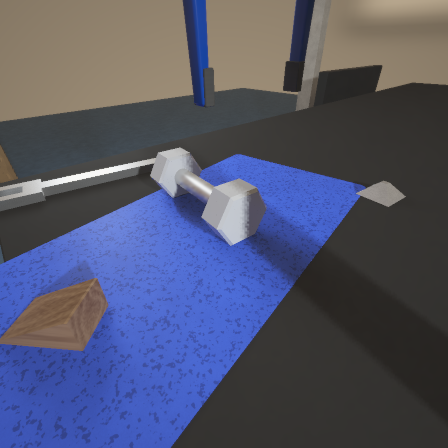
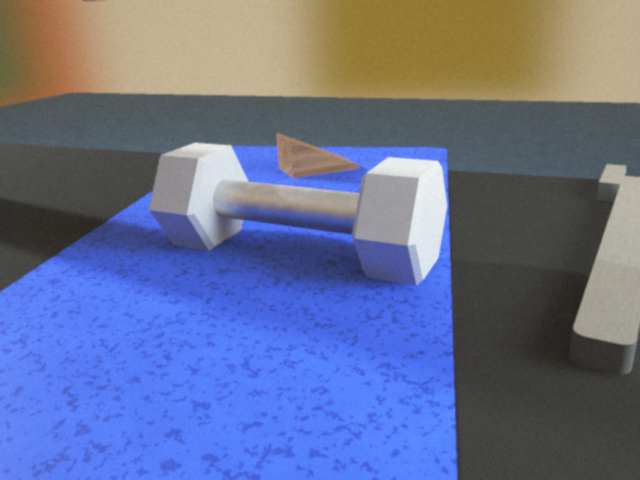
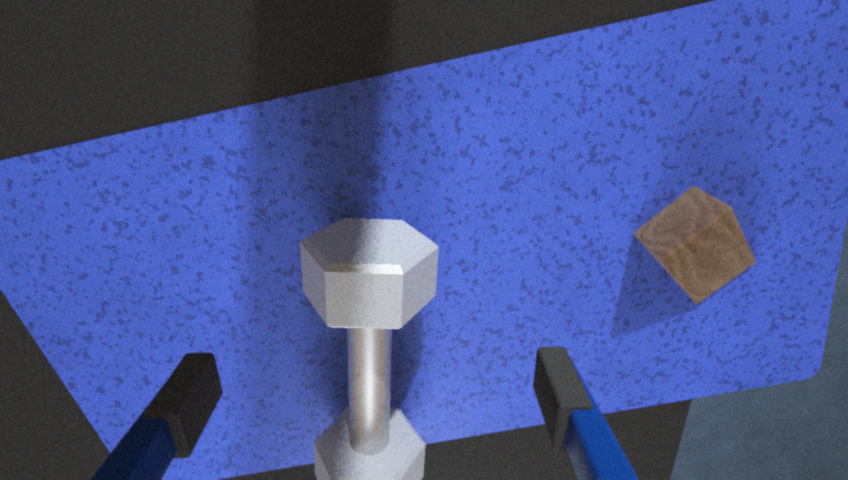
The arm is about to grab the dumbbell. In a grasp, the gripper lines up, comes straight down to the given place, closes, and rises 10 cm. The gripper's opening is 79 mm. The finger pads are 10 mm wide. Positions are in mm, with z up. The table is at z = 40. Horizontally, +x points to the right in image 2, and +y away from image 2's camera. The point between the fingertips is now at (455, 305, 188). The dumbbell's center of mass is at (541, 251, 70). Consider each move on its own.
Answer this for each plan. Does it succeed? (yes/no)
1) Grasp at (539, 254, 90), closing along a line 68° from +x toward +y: no
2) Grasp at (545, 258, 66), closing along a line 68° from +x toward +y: yes
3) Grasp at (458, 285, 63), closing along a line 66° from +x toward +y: no
